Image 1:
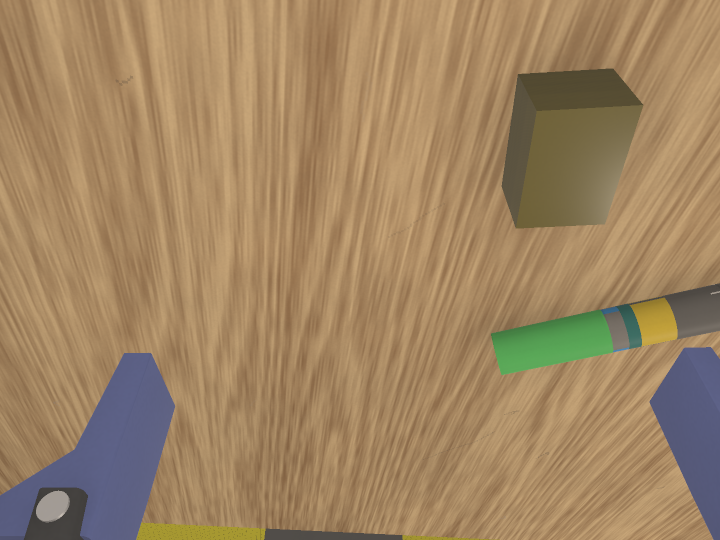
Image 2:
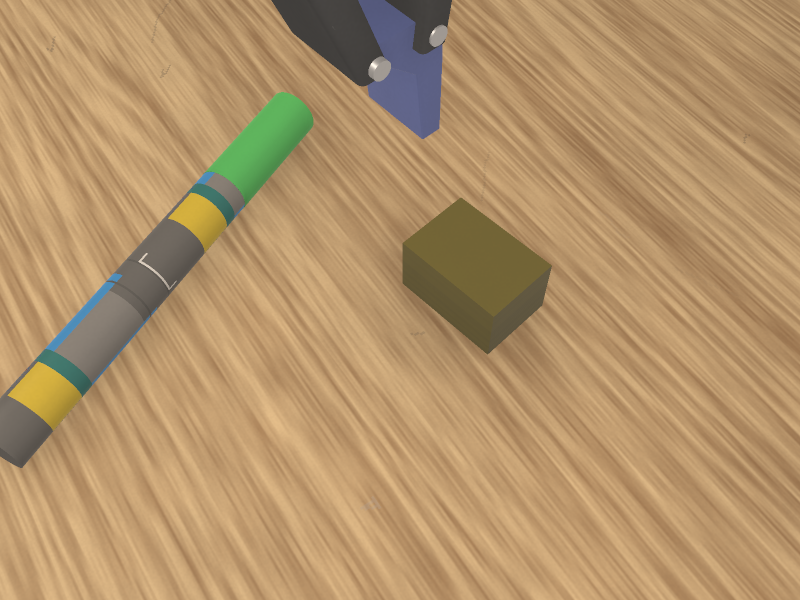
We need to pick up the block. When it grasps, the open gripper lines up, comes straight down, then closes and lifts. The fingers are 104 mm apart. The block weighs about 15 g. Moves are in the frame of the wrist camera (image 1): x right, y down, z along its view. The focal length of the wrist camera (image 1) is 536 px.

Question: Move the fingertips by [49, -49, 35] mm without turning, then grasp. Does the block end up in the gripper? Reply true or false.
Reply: true

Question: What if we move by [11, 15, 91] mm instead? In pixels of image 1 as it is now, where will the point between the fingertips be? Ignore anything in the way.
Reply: [419, 370]
